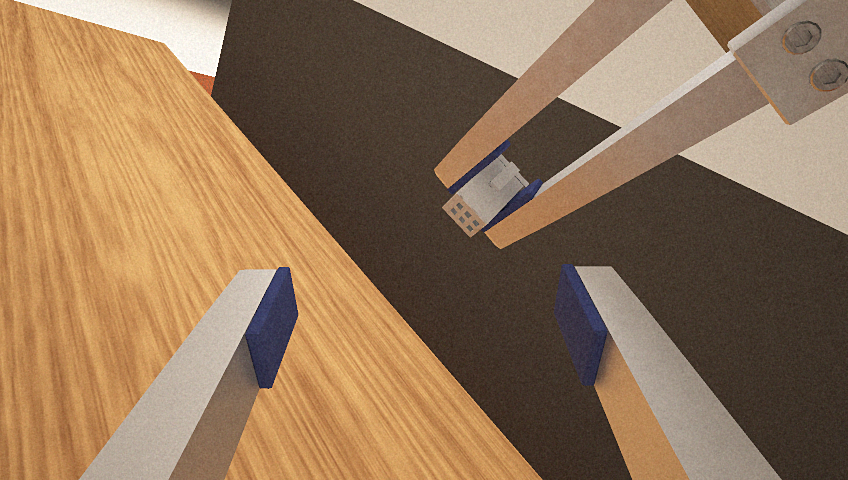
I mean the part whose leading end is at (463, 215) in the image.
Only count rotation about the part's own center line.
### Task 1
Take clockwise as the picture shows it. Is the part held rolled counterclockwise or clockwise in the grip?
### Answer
Counterclockwise

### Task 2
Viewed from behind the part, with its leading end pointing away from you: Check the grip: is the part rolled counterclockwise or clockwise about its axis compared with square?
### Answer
Clockwise

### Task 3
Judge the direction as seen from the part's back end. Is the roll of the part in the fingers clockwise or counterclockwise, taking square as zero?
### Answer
Clockwise
